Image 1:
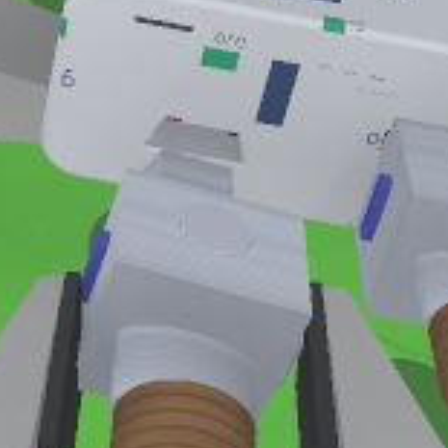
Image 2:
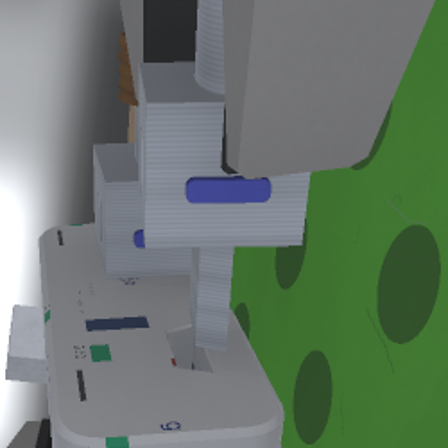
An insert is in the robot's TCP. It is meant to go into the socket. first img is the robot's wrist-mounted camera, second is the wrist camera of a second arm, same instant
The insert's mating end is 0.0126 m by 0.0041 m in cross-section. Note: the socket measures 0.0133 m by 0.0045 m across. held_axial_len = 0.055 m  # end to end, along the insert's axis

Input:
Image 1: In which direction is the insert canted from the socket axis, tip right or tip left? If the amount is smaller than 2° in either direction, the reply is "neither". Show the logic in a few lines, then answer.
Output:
Tip at [192, 169]
30 mm back along its center line: [187, 322]
If it were straight, that would be at [188, 324]
The difference has a component of 1.4 px left
At about 9.1 px/mm, that's 1.4 / 9.1 = 0.2 mm
Its rear end leans asin(0.2 / 30) = 0° that way
Final answer: neither

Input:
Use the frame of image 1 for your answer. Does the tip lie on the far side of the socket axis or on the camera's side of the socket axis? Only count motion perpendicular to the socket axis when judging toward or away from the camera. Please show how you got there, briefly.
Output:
Image 1: tip at [192, 169], socket at [197, 142]
Image 2: tip at [205, 329], socket at [188, 347]
Let g be the gap along the axis, d the offset away from image 1's camera, and s the offset to the right in image 1
s ≈ -0.5 mm
In image 1 it looks 3.6 mm out along the axis: 0.55 g + 0.83 d = 3.6
In image 2 it looks 2.8 mm out along the axis: 0.86 g + 0.21 d + 0.47 s = 2.8
Solving: g = 2.9 mm, d = 2.4 mm
Final answer: far side

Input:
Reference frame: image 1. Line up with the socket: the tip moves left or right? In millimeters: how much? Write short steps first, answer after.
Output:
Tip at [192, 169], socket at [197, 142]
Gap along the axis ≈ 2.9 mm
Pushed straight in, it lands at [193, 156]
Its miss has a component of 4.0 px left
Scale that way ≈ 7.59 px/mm
Offset = 4.0 / 7.59 = 0.5 mm
Final answer: right, 0.5 mm

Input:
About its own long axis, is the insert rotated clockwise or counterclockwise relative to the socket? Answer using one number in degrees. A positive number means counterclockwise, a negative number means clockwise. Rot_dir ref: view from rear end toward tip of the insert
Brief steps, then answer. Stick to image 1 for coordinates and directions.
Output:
Across its tip, its midline runs from [150, 157] to [234, 181]
Matched to the socket, that would run from [149, 161] to [236, 177]
So it's rolled about 6° clockwise
Final answer: -6
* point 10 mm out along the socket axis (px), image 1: [196, 186]
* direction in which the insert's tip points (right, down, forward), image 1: [0.08, -0.53, 0.84]
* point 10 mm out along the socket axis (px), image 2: [191, 285]
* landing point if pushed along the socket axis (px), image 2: [204, 346]
